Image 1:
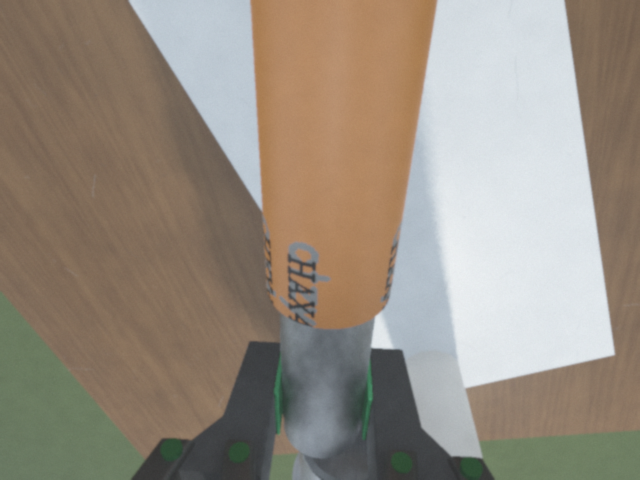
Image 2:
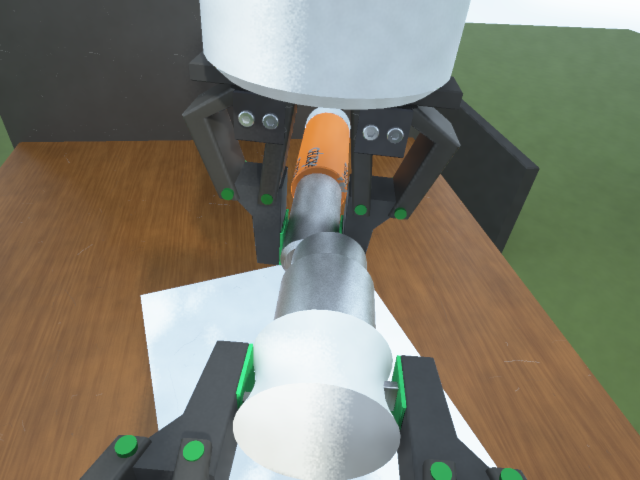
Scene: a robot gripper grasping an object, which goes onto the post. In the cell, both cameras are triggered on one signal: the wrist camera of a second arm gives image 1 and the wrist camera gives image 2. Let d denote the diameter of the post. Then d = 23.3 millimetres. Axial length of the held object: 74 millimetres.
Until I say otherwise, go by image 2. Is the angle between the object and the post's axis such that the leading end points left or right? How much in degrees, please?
0.2° left
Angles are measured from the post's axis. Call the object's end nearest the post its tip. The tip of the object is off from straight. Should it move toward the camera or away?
toward
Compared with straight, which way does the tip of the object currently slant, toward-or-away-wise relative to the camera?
Away from the camera
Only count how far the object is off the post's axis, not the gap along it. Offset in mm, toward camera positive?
4 mm
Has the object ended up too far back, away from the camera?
No
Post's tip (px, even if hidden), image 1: [321, 424]
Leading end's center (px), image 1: [348, 439]
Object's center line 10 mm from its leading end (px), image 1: [347, 460]
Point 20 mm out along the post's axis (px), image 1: [319, 458]
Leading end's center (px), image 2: [329, 262]
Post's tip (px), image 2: [308, 264]
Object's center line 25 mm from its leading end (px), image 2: [326, 305]
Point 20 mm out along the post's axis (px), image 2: [302, 300]
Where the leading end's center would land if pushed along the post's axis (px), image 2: [329, 260]
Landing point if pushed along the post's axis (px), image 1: [349, 437]
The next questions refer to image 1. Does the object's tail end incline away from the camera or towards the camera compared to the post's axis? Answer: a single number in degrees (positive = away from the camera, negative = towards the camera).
-5.0
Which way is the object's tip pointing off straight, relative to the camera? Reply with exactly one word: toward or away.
away
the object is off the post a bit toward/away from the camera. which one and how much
toward, 3 mm
